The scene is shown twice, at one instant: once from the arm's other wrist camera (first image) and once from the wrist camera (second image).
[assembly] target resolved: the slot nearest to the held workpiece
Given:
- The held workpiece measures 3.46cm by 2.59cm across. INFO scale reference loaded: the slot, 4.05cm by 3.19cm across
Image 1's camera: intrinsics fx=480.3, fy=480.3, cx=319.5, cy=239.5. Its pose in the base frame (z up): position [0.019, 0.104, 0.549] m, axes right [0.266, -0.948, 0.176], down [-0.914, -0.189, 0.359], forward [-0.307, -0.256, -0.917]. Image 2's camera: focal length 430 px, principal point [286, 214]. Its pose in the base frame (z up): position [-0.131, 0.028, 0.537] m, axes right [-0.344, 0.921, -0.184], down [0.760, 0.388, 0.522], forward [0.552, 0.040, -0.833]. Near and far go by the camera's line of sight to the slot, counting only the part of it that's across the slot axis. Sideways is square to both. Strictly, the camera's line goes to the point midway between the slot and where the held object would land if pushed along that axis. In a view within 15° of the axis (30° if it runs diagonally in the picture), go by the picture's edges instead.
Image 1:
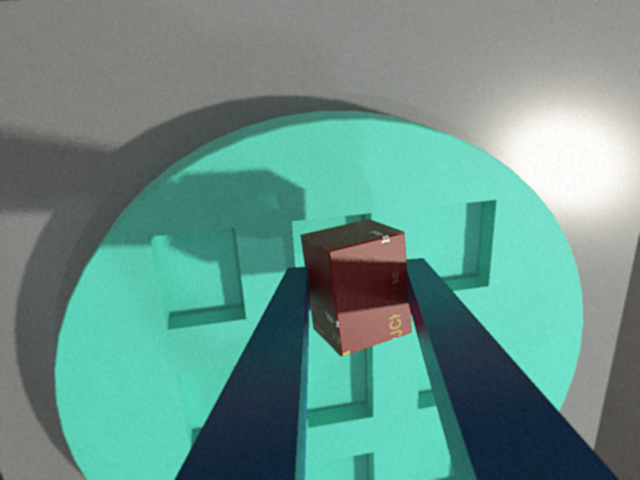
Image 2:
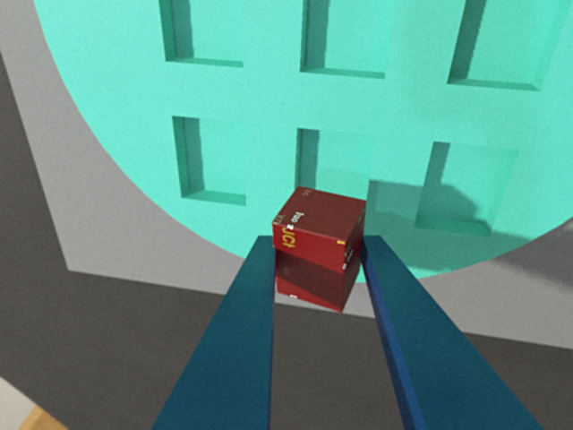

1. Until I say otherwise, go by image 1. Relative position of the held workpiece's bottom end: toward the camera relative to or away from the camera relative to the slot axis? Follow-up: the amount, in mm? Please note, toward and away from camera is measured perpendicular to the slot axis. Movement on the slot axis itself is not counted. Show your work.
Image 1: leading end at [340, 273], slot at [334, 263]
Image 2: leading end at [330, 228], slot at [331, 176]
Let g be the gap along the axis, d the offset away from image 1's camera, and s the offset to the right in image 1
s ≈ 0.4 mm
In image 1 it looks 4.0 mm out along the axis: 0.45 g + 0.89 d = 4.0
In image 2 it looks 19.6 mm out along the axis: 0.46 g - 0.79 d + 0.41 s = 19.6
Solving: g = 26.7 mm, d = -9.0 mm
=> Toward, 9.0 mm

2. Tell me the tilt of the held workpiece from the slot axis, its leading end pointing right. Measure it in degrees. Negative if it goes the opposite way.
-15

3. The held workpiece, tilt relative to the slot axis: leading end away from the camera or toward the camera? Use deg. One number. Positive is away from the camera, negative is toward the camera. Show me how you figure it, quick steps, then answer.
Leading end at [340, 273]
20 mm back along its center line: [367, 291]
If it were straight, that would be at [354, 300]
The difference has a component of 1.2 px toward the camera
At about 2.75 px/mm, that's 1.2 / 2.75 = 0.4 mm
Its tail end leans asin(0.4 / 20) = 1° that way, so its leading end points away from the camera
=> 1
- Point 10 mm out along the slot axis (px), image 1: [339, 274]
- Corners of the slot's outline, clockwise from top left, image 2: [296, 127], [376, 135], [363, 221], [292, 212]
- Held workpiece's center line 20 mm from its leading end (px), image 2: [311, 262]
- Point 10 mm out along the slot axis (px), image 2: [329, 187]
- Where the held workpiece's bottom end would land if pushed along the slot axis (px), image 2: [336, 195]
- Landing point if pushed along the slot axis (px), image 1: [326, 245]
